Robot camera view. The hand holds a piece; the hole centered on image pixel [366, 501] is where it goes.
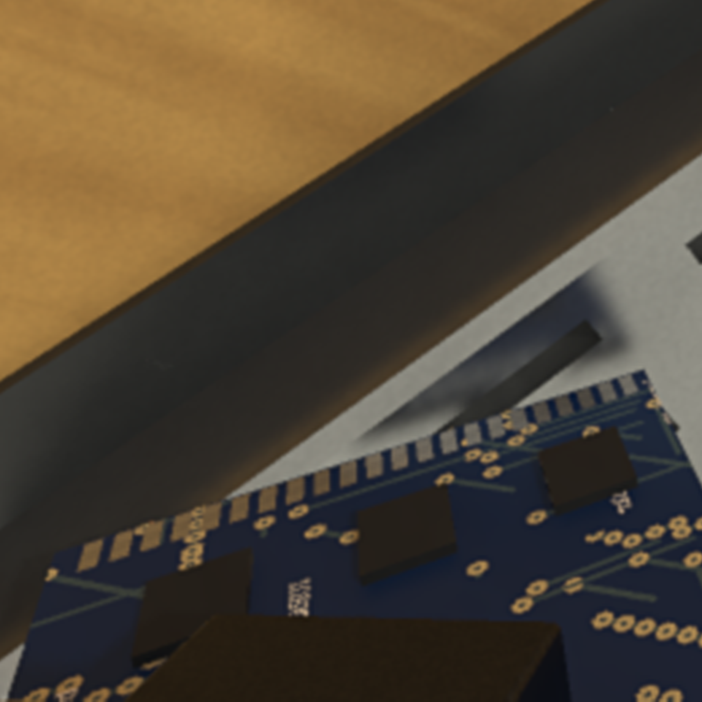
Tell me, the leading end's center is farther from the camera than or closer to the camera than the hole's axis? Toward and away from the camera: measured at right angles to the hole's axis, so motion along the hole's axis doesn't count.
Closer
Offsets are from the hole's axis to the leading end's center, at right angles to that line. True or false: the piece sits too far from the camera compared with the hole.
False
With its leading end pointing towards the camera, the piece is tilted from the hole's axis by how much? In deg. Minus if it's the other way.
-4
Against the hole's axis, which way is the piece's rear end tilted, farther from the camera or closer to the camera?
Closer
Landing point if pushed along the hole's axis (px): (381, 443)
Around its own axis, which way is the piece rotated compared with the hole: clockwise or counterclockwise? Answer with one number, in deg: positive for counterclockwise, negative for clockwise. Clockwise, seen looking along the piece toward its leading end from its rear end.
-26
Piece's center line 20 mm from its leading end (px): (394, 596)
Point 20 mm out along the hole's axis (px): (384, 656)
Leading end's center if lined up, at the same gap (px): (368, 516)
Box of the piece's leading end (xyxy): [61, 369, 641, 566]
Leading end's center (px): (383, 457)
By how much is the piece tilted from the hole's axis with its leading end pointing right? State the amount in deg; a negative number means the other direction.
2
